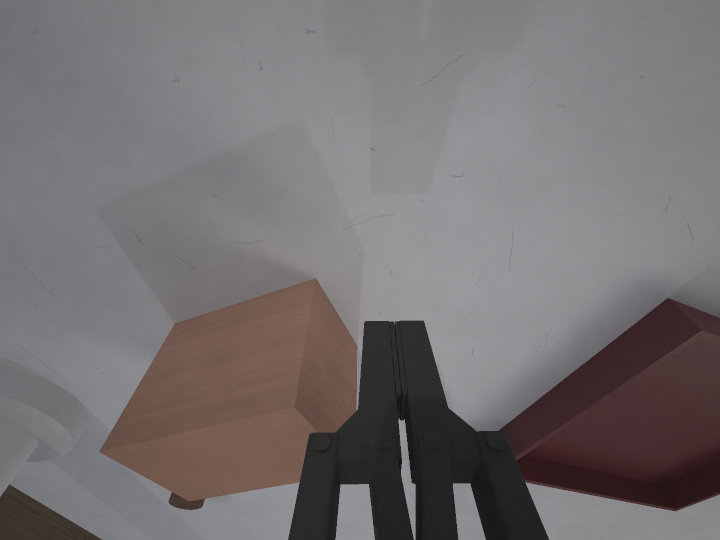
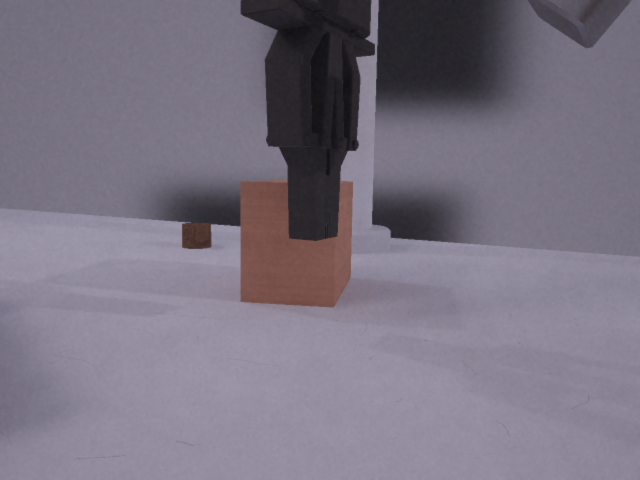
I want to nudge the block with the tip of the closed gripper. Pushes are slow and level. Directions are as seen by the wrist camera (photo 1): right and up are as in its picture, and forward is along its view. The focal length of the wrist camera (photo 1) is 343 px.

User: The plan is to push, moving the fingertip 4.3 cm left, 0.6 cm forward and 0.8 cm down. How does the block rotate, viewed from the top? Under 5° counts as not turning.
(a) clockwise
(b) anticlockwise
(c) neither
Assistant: b

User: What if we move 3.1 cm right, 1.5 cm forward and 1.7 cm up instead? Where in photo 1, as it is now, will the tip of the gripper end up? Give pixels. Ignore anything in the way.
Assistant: (464, 287)

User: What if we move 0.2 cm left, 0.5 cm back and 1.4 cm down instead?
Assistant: (387, 377)

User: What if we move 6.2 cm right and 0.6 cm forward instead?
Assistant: (549, 331)

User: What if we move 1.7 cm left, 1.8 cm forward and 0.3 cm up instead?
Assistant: (349, 319)

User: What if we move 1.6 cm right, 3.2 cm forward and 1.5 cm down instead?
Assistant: (422, 353)
